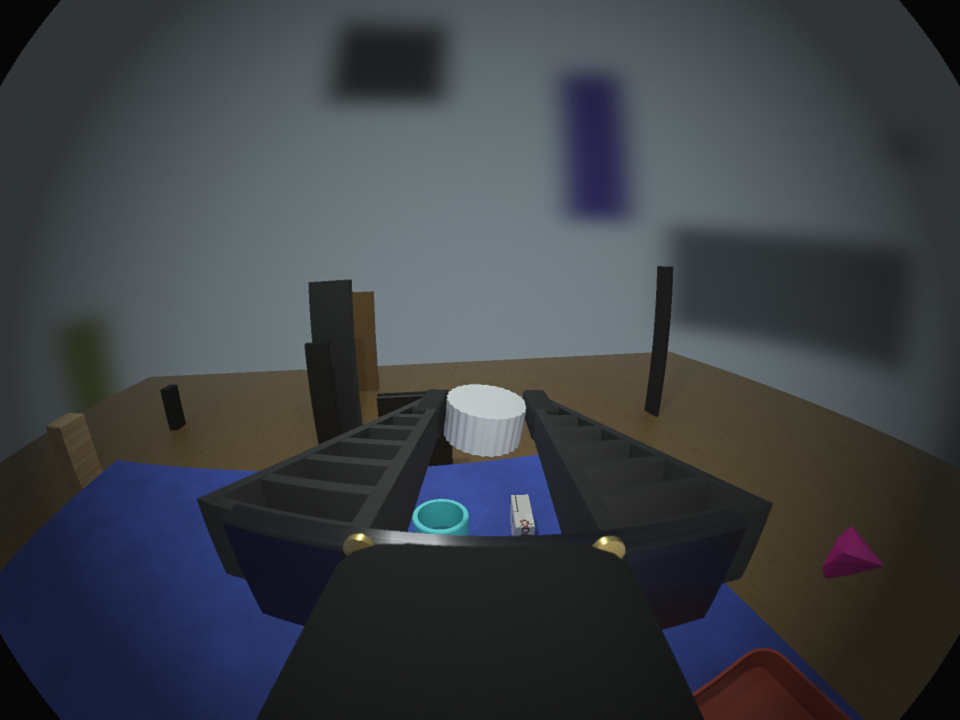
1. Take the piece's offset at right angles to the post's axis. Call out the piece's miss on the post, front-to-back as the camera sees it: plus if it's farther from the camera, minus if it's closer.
+2.5 mm
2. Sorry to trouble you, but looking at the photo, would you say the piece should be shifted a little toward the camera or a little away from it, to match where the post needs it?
toward
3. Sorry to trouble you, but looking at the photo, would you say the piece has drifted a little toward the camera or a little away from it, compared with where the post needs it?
away
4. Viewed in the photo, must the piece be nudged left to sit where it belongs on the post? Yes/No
Yes
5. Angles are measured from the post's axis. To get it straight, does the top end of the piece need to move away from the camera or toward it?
Away
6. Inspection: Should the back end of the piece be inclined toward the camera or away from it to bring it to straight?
The back end should be inclined 5° away from the camera.
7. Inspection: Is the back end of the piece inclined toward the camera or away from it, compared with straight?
The back end is inclined 5° toward the camera.
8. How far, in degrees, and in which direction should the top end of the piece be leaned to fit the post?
7° to the left
